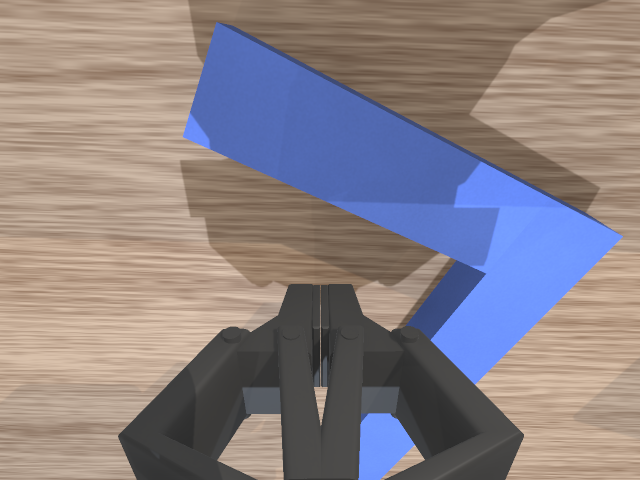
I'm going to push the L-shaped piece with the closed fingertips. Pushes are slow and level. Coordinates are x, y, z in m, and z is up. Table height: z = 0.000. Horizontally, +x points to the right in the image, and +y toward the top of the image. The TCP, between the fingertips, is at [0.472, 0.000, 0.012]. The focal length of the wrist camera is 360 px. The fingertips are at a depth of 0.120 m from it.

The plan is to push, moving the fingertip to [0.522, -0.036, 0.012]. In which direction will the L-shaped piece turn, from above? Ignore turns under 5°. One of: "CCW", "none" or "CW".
CCW

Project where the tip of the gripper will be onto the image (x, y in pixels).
[452, 386]
